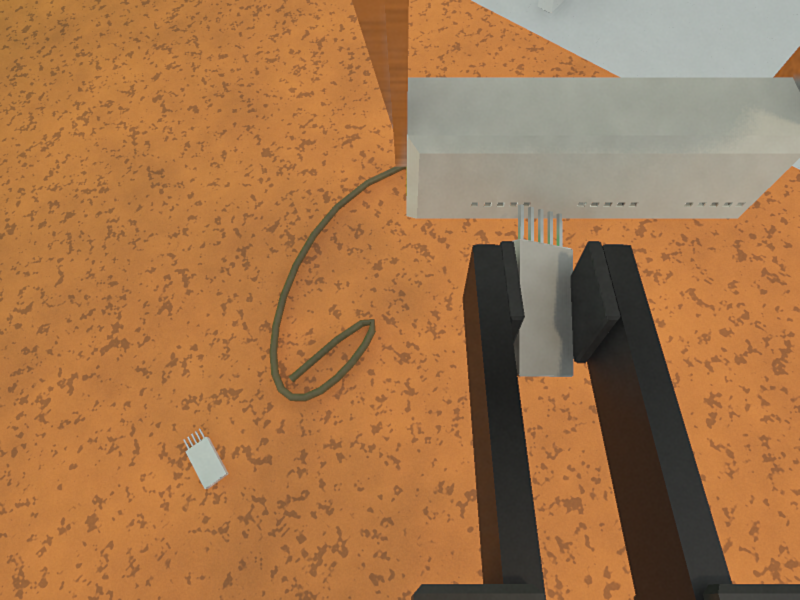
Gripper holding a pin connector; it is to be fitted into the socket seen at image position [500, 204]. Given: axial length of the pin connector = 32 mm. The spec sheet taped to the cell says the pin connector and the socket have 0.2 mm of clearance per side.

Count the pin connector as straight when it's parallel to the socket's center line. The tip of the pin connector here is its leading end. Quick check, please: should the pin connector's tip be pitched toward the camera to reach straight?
No

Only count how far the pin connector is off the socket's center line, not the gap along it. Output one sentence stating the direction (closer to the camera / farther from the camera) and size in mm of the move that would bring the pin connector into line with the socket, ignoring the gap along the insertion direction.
Move it 2 mm closer to the camera.

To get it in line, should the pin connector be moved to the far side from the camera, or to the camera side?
To the camera side, 2 mm.

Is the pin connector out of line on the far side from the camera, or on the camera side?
On the far side from the camera, 2 mm.

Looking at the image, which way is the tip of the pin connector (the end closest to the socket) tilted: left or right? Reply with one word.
right

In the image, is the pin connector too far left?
No

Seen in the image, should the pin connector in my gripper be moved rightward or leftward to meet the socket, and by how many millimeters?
Leftward, 7 mm
